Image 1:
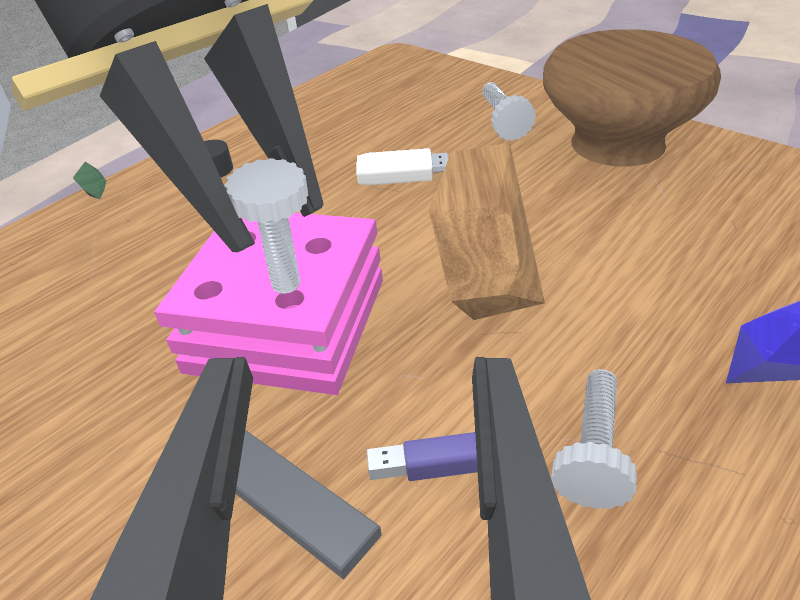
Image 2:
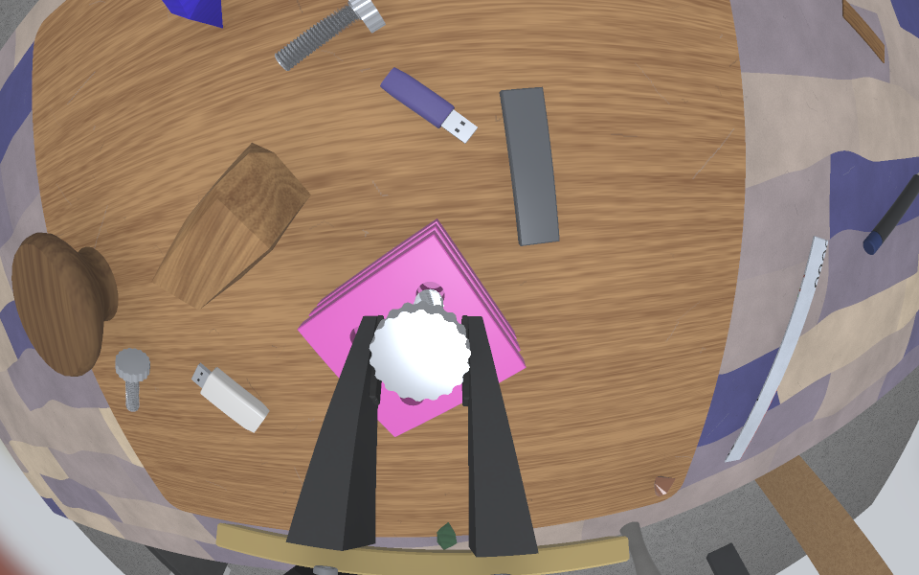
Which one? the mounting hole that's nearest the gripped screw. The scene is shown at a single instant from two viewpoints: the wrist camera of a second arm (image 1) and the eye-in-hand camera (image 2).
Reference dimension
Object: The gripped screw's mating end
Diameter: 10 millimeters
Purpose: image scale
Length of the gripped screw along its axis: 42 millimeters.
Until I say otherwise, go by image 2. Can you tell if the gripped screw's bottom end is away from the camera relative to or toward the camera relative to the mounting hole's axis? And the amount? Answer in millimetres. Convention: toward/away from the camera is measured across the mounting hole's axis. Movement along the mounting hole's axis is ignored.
Away, 0.1 mm
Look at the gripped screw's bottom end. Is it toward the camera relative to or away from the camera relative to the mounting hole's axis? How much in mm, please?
Away, 0.1 mm
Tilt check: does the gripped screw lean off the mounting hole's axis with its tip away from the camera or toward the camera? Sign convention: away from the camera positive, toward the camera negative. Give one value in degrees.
+4
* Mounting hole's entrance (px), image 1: (289, 299)
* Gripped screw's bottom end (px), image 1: (286, 284)
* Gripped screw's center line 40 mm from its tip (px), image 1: (266, 187)
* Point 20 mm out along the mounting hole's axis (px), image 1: (278, 253)
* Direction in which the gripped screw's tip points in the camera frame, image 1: [0.01, 0.70, 0.71]
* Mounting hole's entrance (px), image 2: (430, 295)
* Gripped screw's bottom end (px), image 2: (429, 302)
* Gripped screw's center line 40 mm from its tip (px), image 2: (420, 353)
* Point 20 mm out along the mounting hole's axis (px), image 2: (426, 318)
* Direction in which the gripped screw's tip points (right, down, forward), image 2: [0.00, -0.27, 0.96]
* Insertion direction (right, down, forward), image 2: [0.00, -0.34, 0.94]
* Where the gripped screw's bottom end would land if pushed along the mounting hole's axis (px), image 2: (430, 295)
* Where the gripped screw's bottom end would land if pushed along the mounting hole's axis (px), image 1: (289, 298)
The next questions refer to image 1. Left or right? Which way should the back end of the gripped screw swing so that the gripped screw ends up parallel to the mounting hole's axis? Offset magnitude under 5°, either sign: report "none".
none
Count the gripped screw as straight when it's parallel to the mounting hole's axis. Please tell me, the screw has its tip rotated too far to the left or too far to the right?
Too far to the left.
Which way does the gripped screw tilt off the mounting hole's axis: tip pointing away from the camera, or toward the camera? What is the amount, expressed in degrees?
Away, 4°
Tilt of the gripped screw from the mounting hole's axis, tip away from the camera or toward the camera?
Away
